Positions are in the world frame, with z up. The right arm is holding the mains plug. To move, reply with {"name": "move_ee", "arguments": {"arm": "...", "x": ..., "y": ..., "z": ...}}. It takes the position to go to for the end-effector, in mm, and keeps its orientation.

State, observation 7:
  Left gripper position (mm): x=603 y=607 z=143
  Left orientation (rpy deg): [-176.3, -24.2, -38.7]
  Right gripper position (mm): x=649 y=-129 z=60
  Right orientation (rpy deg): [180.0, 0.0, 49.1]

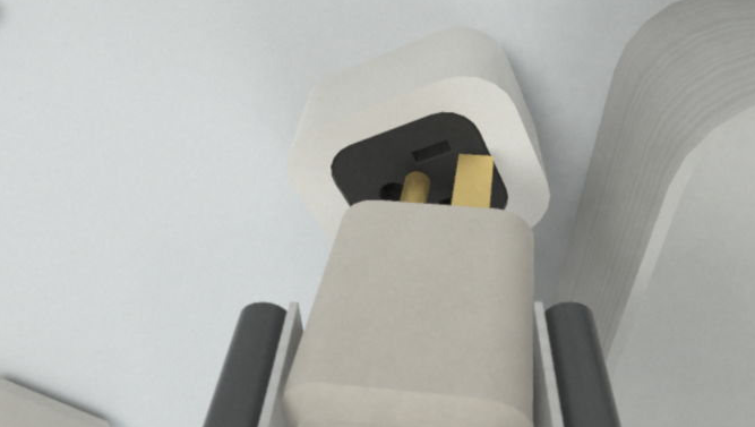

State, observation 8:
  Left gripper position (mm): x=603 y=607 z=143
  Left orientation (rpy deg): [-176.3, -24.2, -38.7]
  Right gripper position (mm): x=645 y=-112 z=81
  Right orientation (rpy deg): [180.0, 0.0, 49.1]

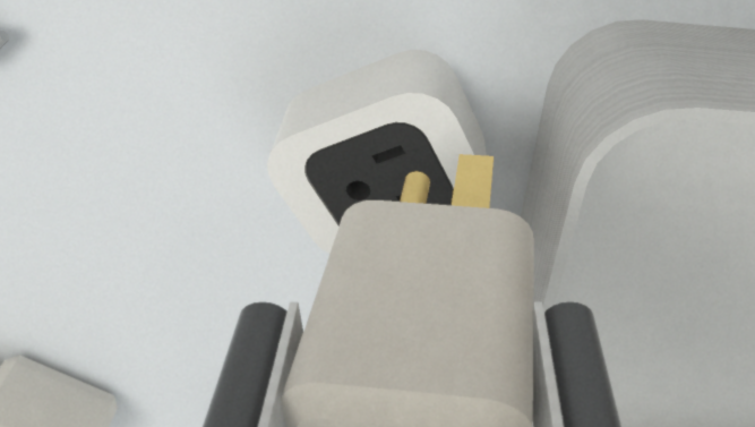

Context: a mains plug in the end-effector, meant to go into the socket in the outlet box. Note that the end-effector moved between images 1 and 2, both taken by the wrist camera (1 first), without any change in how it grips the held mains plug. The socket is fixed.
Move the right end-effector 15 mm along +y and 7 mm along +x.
{"name": "move_ee", "arguments": {"arm": "right", "x": 652, "y": -97, "z": 81}}
